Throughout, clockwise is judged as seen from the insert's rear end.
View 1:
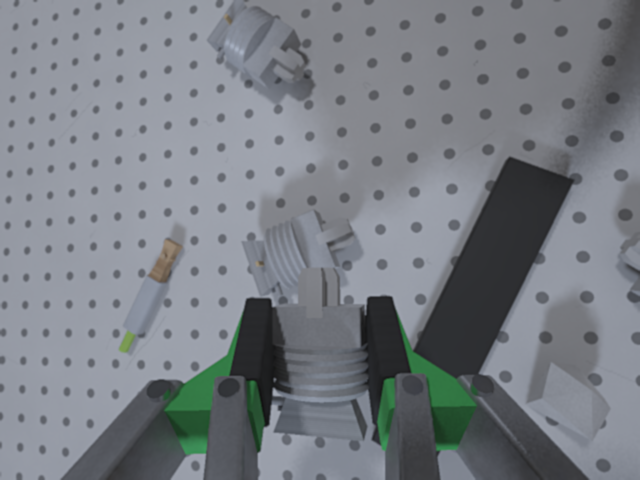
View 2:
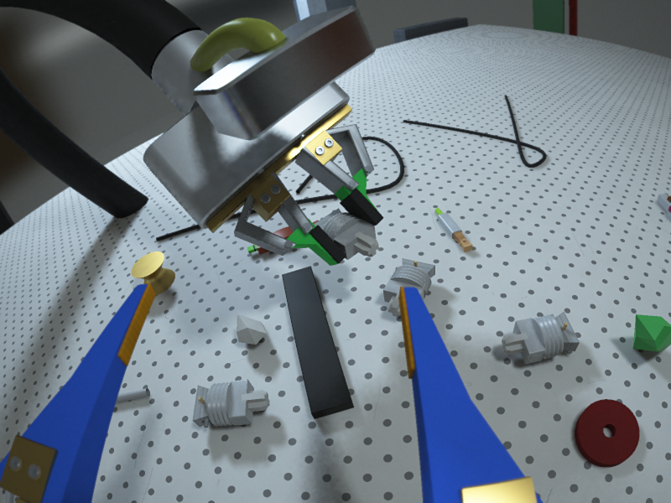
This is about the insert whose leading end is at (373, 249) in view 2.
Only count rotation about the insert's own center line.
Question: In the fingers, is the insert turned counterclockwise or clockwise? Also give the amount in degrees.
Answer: counterclockwise, 14°
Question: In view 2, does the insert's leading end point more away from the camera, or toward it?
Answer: toward
